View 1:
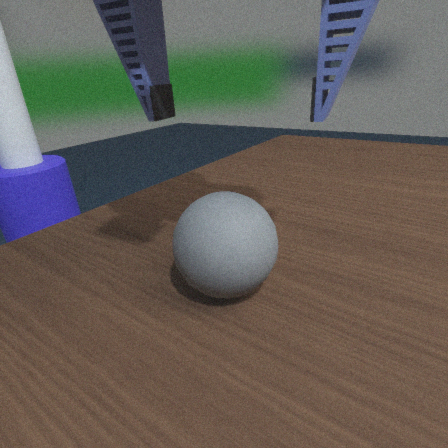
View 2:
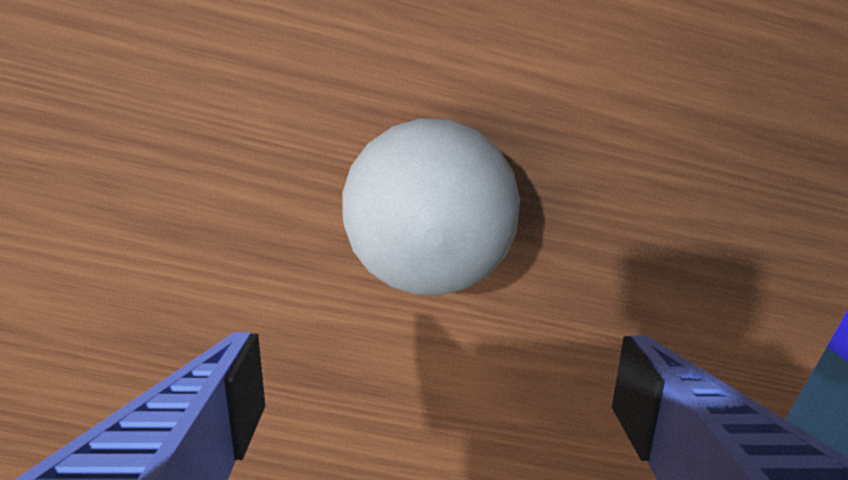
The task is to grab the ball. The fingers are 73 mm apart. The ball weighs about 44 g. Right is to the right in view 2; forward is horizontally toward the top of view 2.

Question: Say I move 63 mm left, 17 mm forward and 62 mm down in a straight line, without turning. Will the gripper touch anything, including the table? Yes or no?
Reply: Yes
